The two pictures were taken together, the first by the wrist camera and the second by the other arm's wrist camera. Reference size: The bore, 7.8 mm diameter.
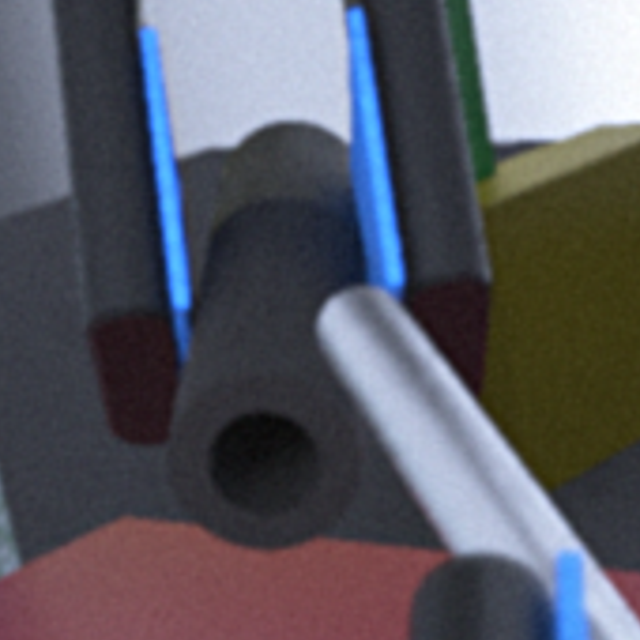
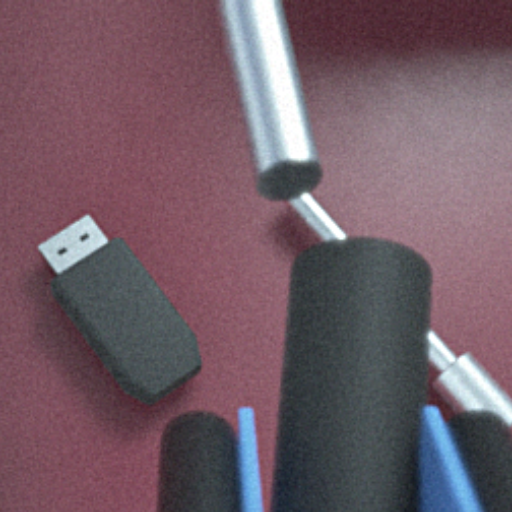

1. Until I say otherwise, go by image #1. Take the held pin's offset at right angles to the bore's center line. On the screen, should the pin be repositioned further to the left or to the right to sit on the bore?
It should be repositioned further to the left.

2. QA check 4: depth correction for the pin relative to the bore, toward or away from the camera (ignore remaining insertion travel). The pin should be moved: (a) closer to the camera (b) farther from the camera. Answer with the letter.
b

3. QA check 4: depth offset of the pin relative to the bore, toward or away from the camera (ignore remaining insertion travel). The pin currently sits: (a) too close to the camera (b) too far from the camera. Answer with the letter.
a

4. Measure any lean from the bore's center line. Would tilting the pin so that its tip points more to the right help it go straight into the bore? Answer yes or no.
yes

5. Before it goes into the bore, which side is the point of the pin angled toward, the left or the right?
It's angled toward the left.

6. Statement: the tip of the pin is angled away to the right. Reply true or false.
false
